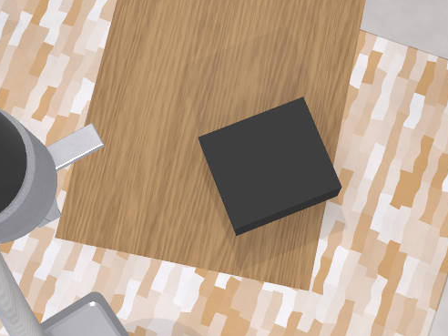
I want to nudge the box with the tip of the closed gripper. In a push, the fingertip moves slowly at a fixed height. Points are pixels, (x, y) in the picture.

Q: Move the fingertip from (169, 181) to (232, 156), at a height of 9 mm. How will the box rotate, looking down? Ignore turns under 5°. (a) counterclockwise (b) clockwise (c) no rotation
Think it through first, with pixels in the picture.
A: In the picture, it goes mostly right.
The center of mass is at (269, 167).
The push's line passes above the center of mass.
Pushing right, above the center of mass, turns it clockwise.
Answer: b
